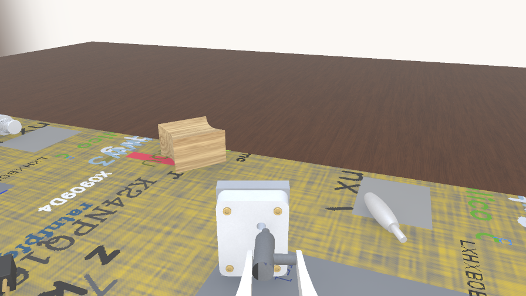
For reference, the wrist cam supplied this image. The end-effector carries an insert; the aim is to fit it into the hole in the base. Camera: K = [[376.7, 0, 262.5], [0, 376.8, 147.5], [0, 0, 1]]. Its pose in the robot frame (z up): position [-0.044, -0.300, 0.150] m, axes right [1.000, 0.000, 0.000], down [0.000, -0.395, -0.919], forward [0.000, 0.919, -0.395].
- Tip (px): [265, 231]
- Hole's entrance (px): [261, 226]
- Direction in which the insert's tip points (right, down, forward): [0.04, -0.28, 0.96]
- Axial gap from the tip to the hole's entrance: 0 mm
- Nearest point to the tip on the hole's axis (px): [261, 227]
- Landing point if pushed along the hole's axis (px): [265, 230]
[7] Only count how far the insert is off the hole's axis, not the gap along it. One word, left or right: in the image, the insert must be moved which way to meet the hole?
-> left
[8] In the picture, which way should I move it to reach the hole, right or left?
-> left
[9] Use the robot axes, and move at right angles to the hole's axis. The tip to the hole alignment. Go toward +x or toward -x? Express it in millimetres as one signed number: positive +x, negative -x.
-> -2
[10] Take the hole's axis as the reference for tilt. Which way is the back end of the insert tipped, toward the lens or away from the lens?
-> Toward the lens
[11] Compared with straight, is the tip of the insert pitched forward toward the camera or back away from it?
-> The tip is pitched back away from the camera.
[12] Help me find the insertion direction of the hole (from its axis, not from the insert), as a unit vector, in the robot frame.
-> [0.00, 1.00, 0.00]
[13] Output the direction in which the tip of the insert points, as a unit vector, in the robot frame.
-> [0.04, 0.99, -0.13]
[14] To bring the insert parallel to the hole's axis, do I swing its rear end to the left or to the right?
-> Right
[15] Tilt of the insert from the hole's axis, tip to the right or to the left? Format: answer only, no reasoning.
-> Right
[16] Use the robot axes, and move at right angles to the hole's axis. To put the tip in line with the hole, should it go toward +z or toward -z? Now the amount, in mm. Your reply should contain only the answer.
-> +z, 3 mm
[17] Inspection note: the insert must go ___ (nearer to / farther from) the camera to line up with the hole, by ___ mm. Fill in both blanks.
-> Nearer to, 3 mm
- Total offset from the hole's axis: 3 mm
